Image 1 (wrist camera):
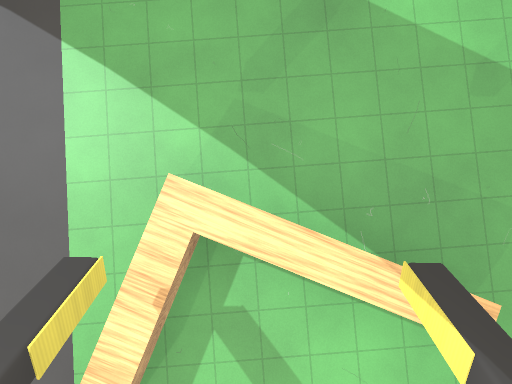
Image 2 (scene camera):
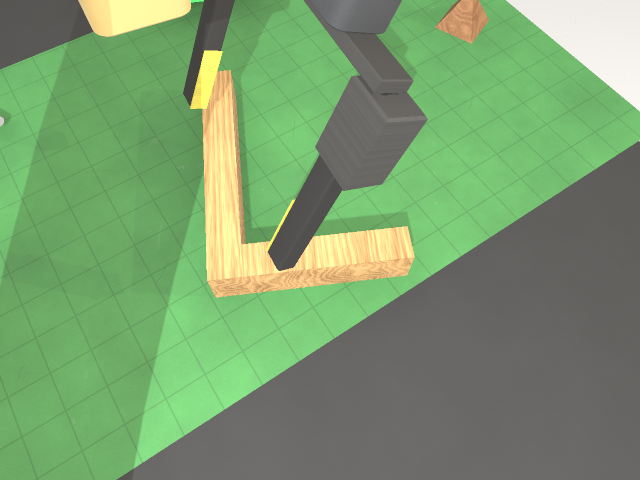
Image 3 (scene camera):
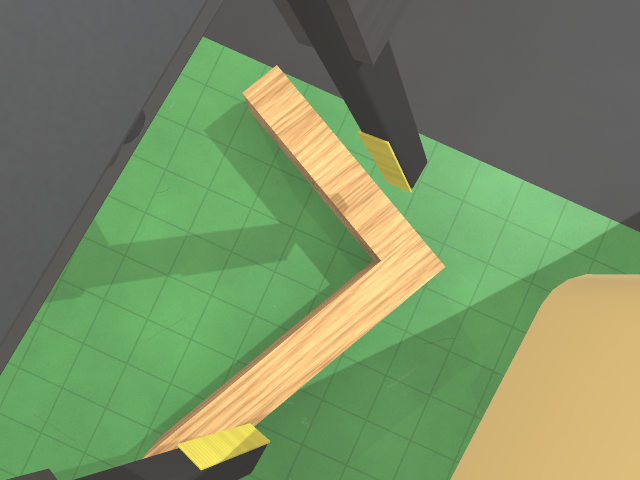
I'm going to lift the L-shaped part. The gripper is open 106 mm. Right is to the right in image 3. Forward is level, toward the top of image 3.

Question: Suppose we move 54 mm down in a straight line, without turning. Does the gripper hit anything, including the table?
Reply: Yes.
